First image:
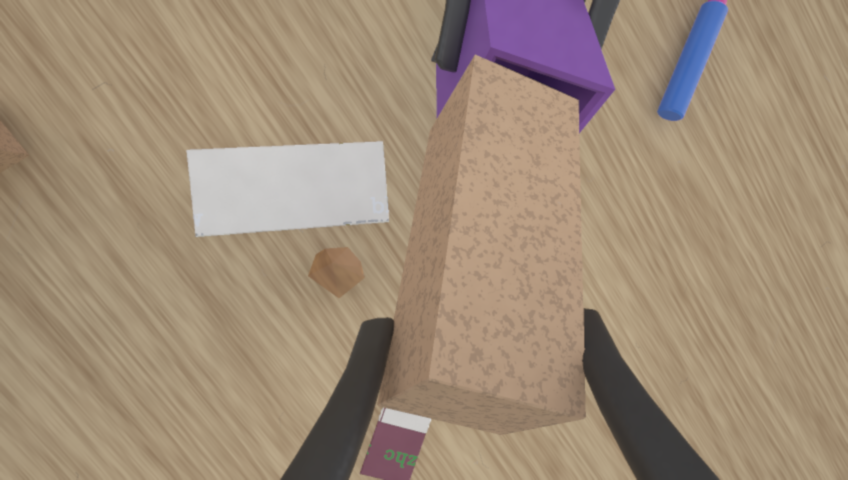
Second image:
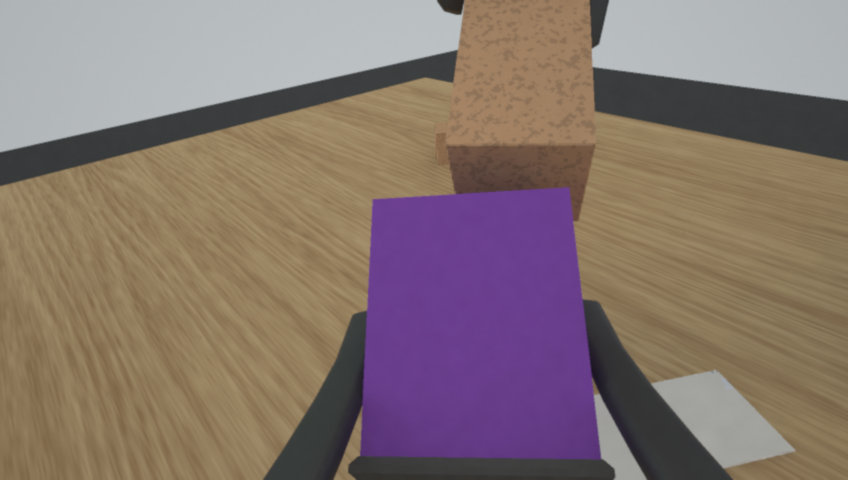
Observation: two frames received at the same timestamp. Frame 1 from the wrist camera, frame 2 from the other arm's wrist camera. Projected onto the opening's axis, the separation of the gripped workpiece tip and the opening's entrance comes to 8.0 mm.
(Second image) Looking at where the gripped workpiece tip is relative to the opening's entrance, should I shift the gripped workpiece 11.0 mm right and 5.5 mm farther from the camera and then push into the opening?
No. That move goes the wrong way. Swing the gripped workpiece's rear end 6 deg left and 7 deg closer to the camera, pivoting on its tip. Move the gripped workpiece 11.0 mm left and 5.5 mm farther from the camera. Then slide it straight in.
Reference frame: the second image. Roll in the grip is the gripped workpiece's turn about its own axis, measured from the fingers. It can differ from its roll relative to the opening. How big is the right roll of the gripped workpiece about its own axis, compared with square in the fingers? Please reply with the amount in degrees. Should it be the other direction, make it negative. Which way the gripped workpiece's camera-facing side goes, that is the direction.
-28
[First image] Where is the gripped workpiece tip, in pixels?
[499, 115]
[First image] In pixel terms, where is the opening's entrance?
[520, 121]
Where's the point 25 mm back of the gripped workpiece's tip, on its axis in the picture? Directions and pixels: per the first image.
[492, 186]
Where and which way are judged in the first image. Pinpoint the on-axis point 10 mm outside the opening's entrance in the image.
[524, 144]
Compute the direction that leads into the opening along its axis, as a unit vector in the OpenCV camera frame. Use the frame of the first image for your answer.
[0.00, -0.82, 0.58]
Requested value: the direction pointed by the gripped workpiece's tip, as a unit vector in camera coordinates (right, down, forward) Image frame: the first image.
[0.15, -0.85, 0.51]
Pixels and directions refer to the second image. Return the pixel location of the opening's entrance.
[472, 230]
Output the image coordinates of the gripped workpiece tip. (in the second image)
[517, 187]
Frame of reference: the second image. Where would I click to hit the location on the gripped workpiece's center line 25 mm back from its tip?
[521, 105]
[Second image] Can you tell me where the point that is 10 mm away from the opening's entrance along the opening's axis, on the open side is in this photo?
[471, 193]
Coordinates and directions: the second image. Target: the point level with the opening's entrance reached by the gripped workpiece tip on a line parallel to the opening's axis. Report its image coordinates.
[520, 218]
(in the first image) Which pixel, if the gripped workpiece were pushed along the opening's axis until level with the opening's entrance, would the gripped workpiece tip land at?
[496, 97]
